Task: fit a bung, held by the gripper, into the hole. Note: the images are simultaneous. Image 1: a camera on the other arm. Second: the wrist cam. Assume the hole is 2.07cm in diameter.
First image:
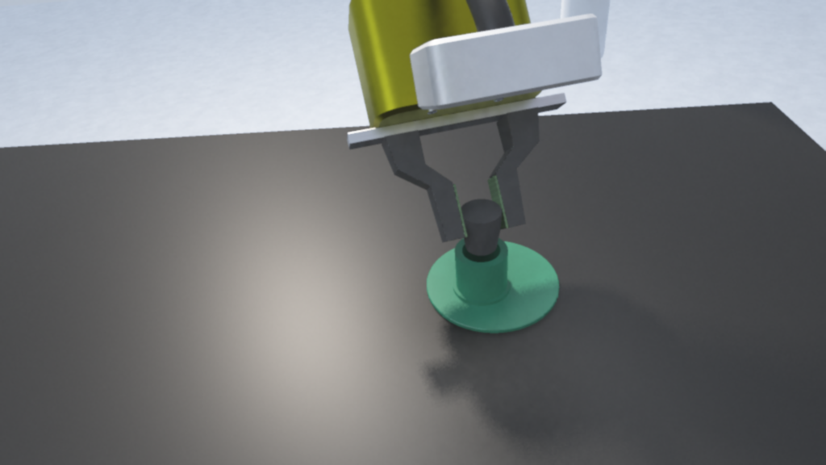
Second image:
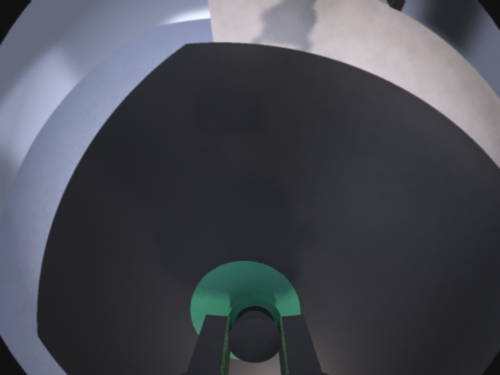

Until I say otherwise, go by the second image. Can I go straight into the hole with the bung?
Yes. It's lined up and straight, so guide it straight in.
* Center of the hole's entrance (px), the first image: (481, 249)
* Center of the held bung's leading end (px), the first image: (481, 245)
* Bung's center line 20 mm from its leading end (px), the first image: (480, 215)
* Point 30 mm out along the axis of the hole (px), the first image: (480, 204)
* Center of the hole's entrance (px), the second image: (254, 323)
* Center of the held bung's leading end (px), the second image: (254, 325)
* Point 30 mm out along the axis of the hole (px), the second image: (254, 345)
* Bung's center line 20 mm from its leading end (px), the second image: (254, 339)
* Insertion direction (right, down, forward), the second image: [0.00, 0.40, 0.92]
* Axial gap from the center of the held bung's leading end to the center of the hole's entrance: 3.0 mm
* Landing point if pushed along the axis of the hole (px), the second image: (254, 323)
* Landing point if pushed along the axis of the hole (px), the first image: (481, 250)
